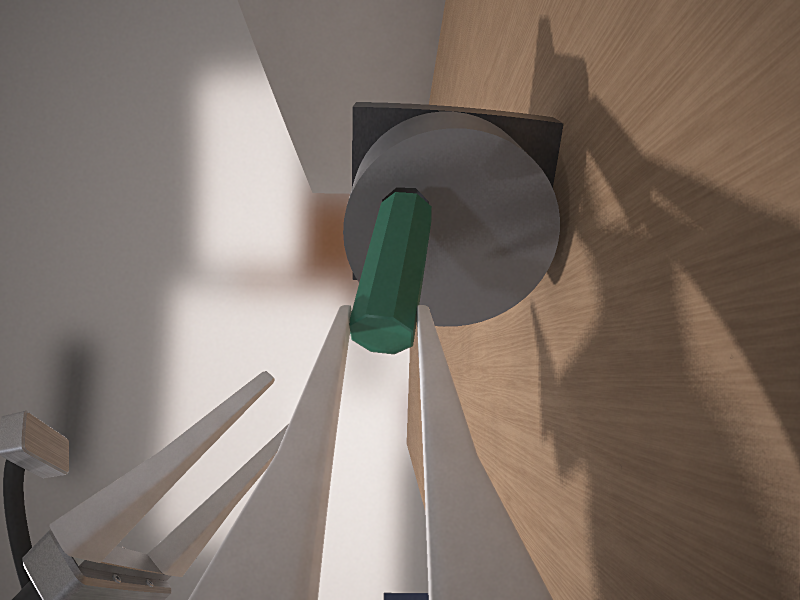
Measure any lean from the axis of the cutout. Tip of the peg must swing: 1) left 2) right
1

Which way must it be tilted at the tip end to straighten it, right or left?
left

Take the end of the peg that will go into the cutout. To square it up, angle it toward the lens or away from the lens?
Away from the lens

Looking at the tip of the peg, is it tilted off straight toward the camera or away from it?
Toward

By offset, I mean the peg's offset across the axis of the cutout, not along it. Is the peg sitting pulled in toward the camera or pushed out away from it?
Pulled in toward the camera, 6.5 mm.
